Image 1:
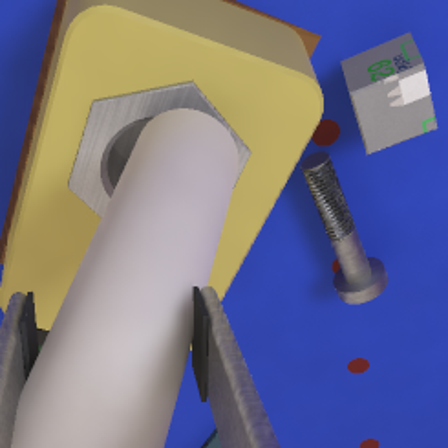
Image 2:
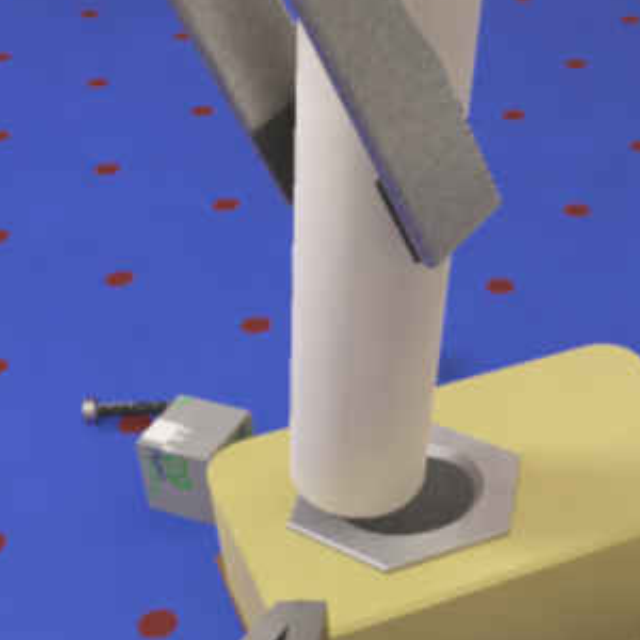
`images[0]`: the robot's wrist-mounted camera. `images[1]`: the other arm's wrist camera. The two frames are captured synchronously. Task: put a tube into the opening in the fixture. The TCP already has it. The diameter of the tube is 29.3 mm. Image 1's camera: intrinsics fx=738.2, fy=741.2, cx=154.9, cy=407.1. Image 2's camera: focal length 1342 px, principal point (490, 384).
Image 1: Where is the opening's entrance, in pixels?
(158, 171)

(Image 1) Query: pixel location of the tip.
(186, 159)

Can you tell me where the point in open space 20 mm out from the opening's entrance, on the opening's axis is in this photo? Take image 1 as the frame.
(160, 211)

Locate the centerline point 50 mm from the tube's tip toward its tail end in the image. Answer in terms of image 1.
(147, 268)

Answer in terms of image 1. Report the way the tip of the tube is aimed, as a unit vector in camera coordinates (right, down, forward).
[0.21, -0.73, 0.65]

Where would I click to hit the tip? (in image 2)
(357, 466)

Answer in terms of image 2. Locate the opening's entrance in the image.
(407, 487)

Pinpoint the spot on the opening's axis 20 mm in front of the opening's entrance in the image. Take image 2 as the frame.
(399, 411)

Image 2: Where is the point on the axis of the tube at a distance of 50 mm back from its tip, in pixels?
(370, 289)

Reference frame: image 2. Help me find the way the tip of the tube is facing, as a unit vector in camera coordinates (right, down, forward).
[-0.11, 0.72, 0.68]

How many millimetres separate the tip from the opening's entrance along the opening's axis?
5 mm

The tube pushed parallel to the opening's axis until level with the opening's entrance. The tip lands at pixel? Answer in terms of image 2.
(360, 486)

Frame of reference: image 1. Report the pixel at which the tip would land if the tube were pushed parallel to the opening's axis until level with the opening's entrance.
(185, 149)

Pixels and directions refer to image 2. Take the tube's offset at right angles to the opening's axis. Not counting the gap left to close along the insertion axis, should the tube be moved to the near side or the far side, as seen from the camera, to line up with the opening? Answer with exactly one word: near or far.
near

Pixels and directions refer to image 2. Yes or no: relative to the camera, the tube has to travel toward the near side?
Yes

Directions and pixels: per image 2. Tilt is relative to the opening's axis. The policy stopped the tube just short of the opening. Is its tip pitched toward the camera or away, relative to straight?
Its tip is pitched away from the camera.

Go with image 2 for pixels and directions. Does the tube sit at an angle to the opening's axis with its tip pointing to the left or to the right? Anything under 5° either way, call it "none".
left

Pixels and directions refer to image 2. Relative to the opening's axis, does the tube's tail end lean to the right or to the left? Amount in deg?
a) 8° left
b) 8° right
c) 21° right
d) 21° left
b
